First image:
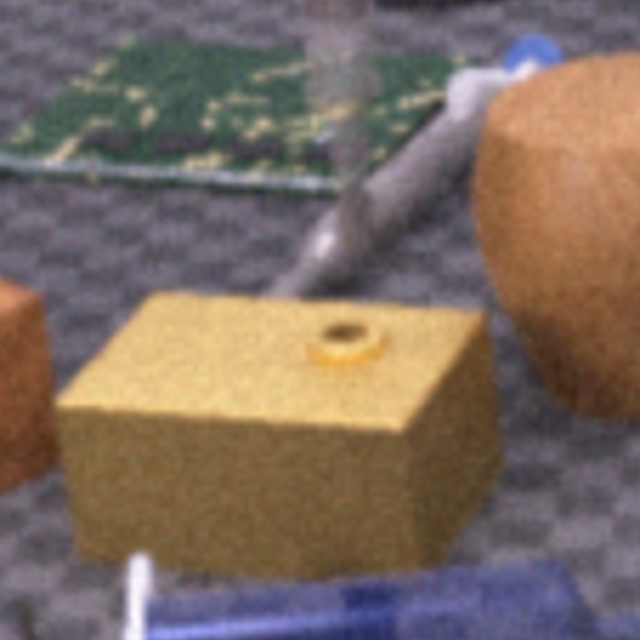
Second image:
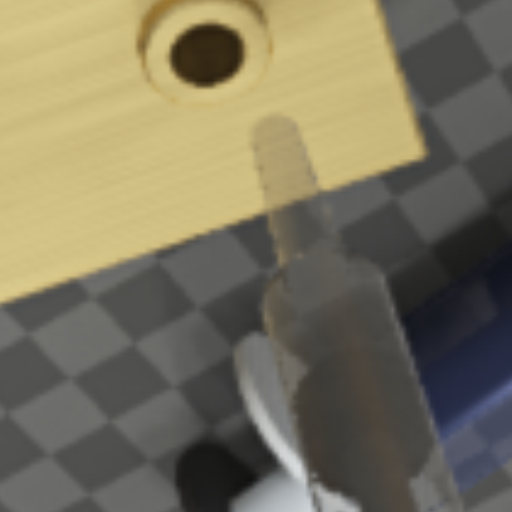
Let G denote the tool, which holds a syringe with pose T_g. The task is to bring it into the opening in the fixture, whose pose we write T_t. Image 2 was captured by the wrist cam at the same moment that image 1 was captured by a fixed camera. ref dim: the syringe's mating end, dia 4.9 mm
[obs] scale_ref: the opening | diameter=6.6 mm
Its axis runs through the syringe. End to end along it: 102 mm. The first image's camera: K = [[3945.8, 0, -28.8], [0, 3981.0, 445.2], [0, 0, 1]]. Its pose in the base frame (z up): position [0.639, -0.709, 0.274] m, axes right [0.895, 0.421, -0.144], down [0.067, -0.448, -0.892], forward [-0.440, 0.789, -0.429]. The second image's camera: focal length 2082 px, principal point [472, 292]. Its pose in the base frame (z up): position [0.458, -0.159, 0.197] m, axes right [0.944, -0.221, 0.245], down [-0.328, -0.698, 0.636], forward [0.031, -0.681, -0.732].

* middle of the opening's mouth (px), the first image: [345, 332]
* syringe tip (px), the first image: [358, 247]
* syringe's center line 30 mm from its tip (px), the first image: [339, 31]
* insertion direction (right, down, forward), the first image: [0.14, 0.89, 0.43]
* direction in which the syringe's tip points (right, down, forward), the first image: [0.12, 0.91, 0.39]
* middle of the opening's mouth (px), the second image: [207, 55]
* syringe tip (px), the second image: [274, 135]
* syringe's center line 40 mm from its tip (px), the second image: [375, 467]
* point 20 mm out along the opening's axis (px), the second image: [247, 198]
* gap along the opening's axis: 12.9 mm
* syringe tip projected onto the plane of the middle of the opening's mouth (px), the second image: [247, 47]
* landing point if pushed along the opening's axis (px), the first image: [367, 335]
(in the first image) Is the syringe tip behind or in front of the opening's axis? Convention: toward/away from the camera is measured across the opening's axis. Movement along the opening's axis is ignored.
in front
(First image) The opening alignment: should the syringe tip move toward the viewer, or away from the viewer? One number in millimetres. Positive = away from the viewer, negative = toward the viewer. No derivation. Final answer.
1.8
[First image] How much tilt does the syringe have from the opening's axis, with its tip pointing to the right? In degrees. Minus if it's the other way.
-1
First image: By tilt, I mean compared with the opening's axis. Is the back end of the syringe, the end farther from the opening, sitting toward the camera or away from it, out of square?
Away from it
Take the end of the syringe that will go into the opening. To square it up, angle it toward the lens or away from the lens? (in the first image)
Away from the lens
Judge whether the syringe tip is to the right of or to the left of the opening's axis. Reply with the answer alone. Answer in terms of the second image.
right
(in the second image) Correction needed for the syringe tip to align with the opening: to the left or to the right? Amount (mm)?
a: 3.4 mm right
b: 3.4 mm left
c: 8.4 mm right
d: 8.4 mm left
b
